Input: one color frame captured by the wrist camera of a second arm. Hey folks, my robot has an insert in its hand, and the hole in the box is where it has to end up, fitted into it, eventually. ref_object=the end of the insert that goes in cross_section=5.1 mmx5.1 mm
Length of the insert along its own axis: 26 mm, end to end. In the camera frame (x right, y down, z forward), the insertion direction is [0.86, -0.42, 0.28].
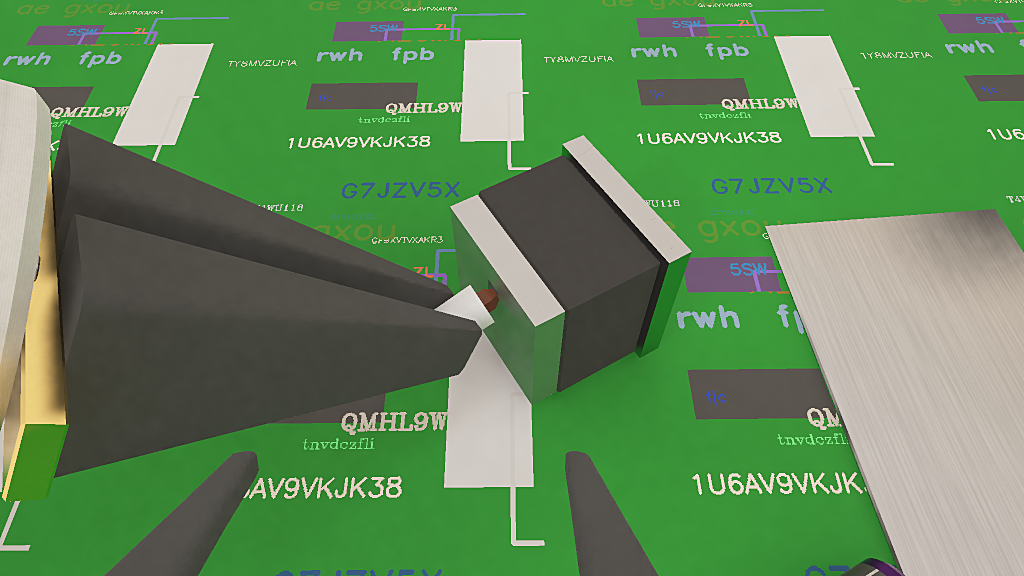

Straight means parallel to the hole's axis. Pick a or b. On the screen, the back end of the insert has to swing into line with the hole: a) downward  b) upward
b
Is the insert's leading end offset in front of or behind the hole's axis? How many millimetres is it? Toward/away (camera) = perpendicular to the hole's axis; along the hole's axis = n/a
3.7 mm in front
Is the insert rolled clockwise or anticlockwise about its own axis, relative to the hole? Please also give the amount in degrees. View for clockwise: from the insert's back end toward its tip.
Can't tell exactly from this view: probably between 3° clockwise and 25° anticlockwise. I'd look again from closer, or from another side.
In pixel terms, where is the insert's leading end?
(496, 294)
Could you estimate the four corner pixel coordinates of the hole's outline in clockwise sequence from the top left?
(487, 278), (497, 292), (497, 302), (488, 289)
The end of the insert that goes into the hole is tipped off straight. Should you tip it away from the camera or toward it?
away
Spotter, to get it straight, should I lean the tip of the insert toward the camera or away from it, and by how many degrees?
Away from the camera, 13°
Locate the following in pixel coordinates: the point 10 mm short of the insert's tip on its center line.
(468, 312)
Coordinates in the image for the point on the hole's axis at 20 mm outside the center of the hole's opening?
(434, 319)
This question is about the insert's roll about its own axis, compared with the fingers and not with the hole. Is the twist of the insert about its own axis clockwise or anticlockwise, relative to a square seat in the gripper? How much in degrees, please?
Hard to tell from this view: probably between 16° clockwise and 12° anticlockwise. A closer look or another angle would help.
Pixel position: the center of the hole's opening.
(492, 290)
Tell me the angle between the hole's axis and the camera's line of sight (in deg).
75
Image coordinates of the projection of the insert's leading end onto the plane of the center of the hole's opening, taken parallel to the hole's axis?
(497, 293)
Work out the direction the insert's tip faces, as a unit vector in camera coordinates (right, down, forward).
[0.83, -0.55, 0.05]
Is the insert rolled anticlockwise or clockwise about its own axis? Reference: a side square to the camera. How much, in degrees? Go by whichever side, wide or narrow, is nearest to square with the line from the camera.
Unclear from this view: probably between 21° anticlockwise and 49° anticlockwise. I'd look again from closer, or from another side.
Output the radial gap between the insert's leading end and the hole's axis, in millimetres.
3.9
